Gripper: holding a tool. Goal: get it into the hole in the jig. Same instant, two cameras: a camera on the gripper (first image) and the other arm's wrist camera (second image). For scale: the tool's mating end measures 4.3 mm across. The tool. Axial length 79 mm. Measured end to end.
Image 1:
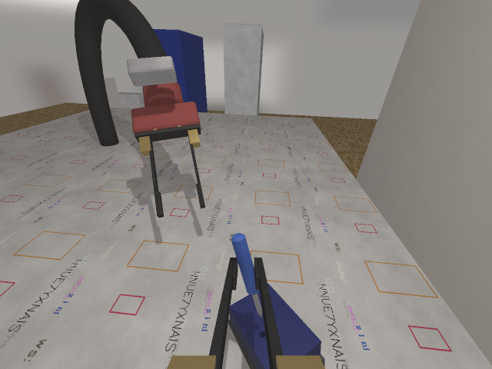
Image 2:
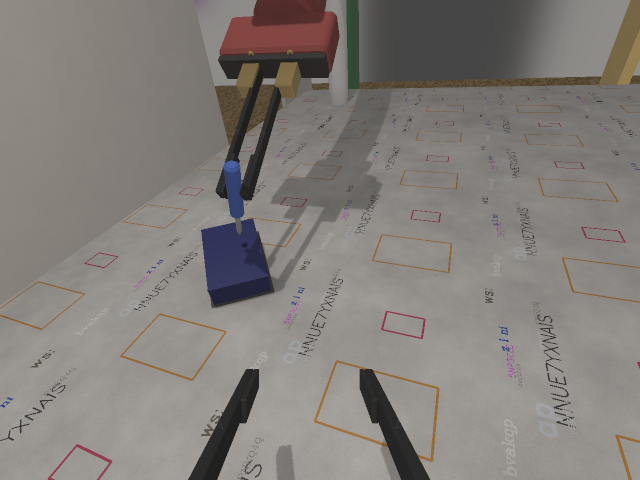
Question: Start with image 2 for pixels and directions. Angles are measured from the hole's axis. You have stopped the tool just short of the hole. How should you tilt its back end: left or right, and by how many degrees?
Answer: Left, 5.2°
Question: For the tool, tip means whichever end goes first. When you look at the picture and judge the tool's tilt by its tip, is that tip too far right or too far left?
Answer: The tip is too far left.
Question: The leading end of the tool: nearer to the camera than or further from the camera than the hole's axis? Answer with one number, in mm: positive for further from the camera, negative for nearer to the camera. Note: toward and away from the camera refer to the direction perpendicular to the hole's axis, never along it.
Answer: -2.5
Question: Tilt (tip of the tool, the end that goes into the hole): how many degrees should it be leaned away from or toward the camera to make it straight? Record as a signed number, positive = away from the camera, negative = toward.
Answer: -9.3°
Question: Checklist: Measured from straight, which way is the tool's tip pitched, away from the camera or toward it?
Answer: The tip is pitched 9.3° away from the camera.
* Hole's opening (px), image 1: (262, 333)
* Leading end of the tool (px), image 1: (261, 316)
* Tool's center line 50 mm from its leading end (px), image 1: (246, 267)
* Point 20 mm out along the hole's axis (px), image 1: (261, 317)
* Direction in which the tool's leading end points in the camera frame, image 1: [0.25, 0.93, 0.26]
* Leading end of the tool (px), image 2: (239, 234)
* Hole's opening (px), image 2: (244, 244)
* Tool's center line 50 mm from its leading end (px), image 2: (235, 194)
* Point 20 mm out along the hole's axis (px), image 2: (240, 229)
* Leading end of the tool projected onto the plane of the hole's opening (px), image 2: (243, 247)
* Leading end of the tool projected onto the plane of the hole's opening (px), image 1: (262, 330)
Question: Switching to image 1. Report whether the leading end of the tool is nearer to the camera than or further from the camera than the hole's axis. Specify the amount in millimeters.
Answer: Further, 3.0 mm
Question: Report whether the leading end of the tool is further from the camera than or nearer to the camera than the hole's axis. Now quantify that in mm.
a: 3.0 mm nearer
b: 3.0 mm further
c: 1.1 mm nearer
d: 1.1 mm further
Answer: b
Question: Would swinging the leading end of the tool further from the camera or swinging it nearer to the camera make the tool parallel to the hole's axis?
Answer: Further
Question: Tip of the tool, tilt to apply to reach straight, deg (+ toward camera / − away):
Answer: -5.0°
